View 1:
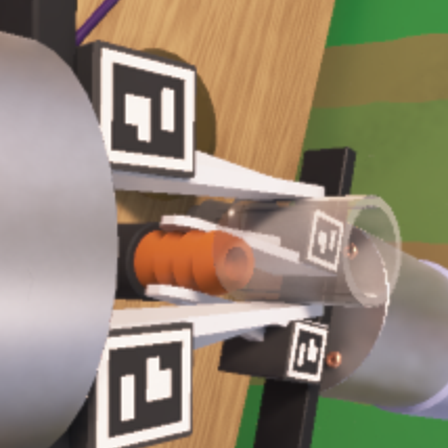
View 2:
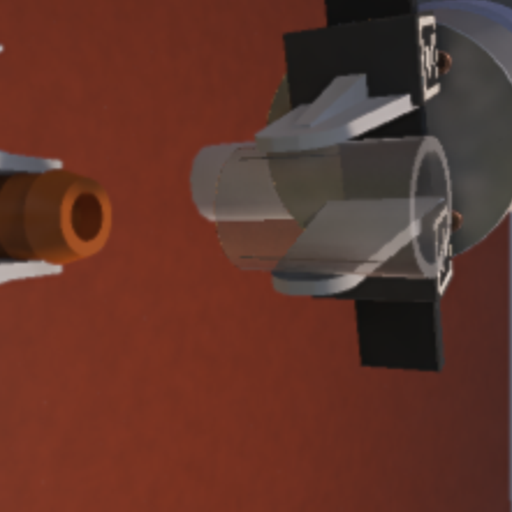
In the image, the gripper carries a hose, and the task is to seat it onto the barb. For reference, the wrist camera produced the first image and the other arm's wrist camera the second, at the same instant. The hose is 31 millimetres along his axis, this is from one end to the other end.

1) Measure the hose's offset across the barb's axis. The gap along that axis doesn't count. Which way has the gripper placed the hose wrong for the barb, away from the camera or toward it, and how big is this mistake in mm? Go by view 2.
Away from the camera, 18.1 mm.
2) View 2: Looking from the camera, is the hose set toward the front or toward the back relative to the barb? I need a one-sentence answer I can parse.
It is set toward the back.
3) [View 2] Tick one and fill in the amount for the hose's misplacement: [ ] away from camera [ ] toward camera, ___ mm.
Away from camera, 18.1 mm
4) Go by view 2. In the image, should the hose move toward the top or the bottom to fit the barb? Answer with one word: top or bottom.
bottom
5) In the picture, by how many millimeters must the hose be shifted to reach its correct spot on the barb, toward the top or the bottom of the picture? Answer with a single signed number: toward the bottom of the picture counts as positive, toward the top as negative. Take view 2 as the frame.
+1.3 mm
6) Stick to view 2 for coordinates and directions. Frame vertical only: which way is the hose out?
Toward the top
